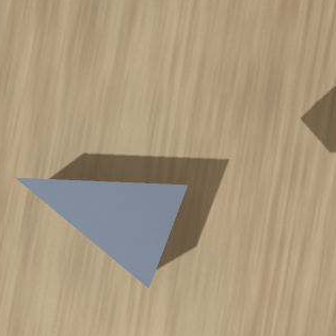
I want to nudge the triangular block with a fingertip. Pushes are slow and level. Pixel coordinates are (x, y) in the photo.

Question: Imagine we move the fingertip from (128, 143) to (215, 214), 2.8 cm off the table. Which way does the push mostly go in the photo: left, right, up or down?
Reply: right

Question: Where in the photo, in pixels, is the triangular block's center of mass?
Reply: (123, 214)

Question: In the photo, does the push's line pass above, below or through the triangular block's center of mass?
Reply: Above it

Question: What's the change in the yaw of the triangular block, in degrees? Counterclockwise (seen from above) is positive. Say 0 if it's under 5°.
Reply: -28
